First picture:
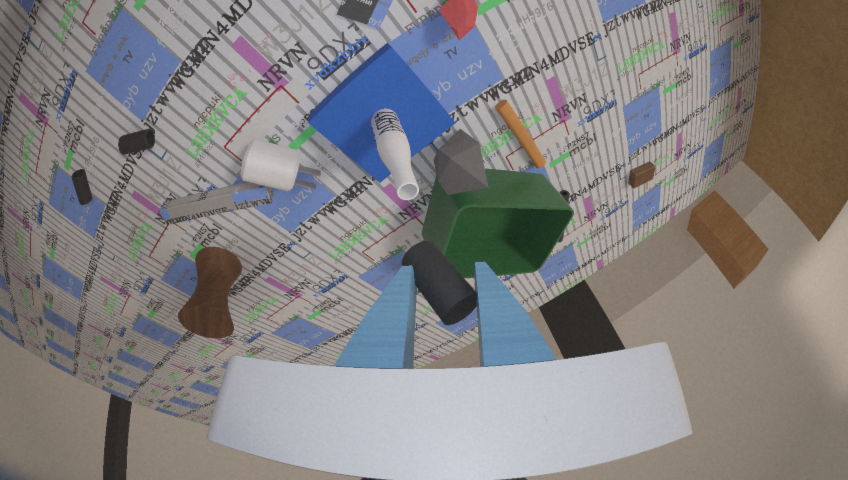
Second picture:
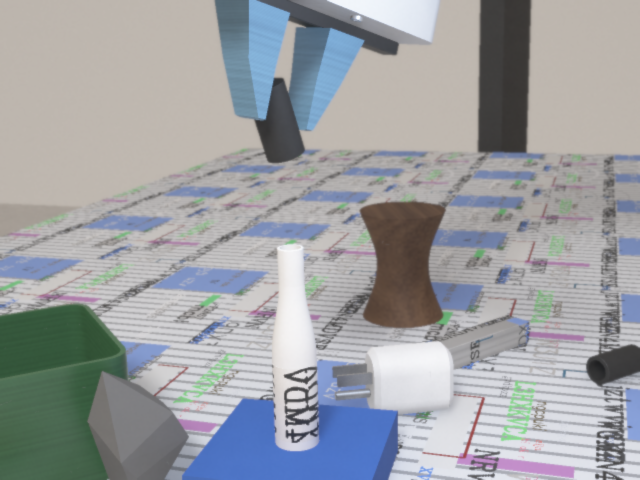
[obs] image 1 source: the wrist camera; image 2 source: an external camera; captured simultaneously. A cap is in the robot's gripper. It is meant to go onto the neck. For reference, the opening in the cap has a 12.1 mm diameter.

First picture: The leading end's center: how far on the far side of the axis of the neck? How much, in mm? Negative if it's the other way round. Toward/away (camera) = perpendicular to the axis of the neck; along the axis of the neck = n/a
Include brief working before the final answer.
The first picture: leading end at [418, 255], neck at [408, 191]
The second picture: leading end at [286, 155], neck at [290, 247]
Let g be the gap along the axis, d the offset away from the first picture's camera, and s the offset to the right in the first picture
s ≈ -4.4 mm
In the first picture it looks 27.0 mm out along the axis: 0.61 g + 0.79 d + 0.02 s = 27.0
In the second picture it looks 39.0 mm out along the axis: 0.97 g + 0.16 d - 0.18 s = 39.0
Solving: g = 38.7 mm, d = 4.4 mm
Answer: 4.4
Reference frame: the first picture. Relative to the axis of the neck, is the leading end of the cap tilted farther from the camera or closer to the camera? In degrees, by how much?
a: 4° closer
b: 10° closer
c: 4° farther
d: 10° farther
a
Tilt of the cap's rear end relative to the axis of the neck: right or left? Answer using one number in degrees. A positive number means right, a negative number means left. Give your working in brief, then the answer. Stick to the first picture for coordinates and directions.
Leading end at [418, 255]
30 mm back along its center line: [459, 307]
If it were straight, that would be at [436, 315]
The difference has a component of 24.3 px right
At about 2.71 px/mm, that's 24.3 / 2.71 = 9.0 mm
Its rear end leans asin(9.0 / 30) = 17° that way, so its leading end points left
Answer: 17
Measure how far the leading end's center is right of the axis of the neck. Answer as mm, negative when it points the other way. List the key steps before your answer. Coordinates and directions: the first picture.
Leading end at [418, 255], neck at [408, 191]
Gap along the axis ≈ 38.7 mm
Pushed straight on, it lands at [401, 200]
Its miss has a component of 8.6 px left
Scale that way ≈ 1.98 px/mm
Offset = 8.6 / 1.98 = 4.3 mm
Answer: -4.3
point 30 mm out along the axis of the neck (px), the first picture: [421, 232]
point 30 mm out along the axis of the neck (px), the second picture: [287, 178]
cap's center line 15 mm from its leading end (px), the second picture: [276, 122]
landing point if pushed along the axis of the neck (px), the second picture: [289, 244]
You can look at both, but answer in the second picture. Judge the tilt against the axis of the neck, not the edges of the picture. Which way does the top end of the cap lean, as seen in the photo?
Left
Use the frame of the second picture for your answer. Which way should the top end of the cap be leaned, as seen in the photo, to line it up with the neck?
Right
